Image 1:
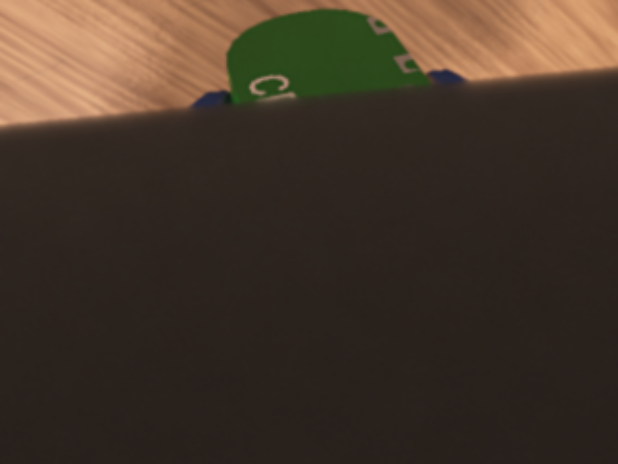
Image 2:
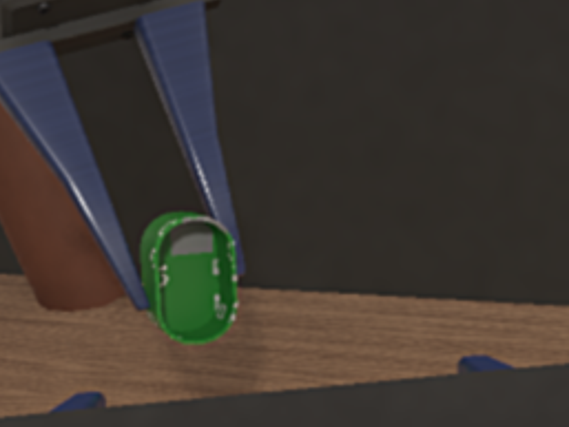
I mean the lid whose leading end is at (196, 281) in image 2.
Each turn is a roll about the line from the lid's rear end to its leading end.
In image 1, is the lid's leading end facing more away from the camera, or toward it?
away
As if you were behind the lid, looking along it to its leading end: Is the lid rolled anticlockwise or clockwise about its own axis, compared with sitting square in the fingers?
anticlockwise
